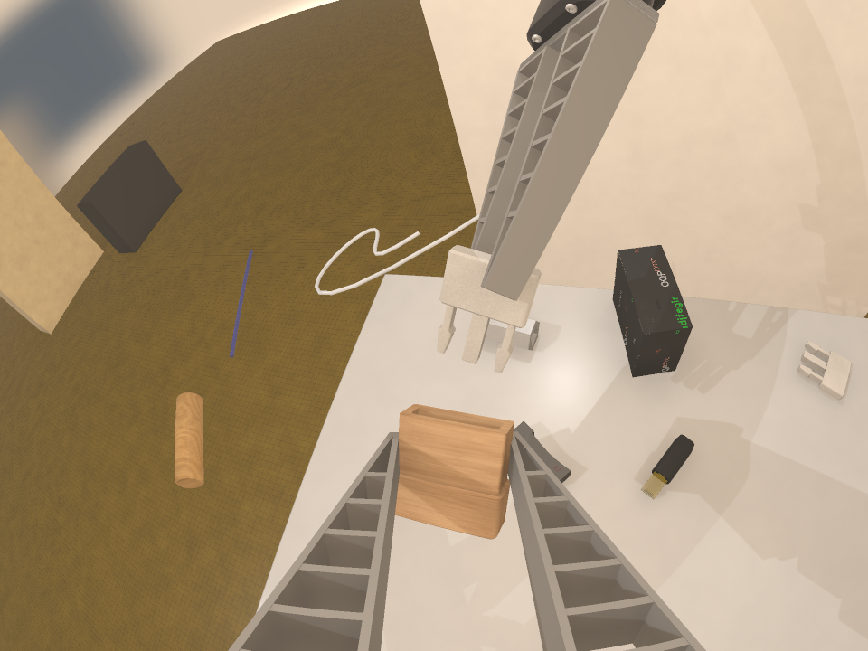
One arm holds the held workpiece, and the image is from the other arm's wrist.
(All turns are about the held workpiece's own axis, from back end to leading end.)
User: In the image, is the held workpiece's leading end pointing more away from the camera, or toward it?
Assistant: Away
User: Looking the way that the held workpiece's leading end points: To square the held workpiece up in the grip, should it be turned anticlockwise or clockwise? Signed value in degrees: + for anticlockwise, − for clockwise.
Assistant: 30
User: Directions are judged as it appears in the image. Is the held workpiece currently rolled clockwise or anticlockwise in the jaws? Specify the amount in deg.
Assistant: 30° clockwise
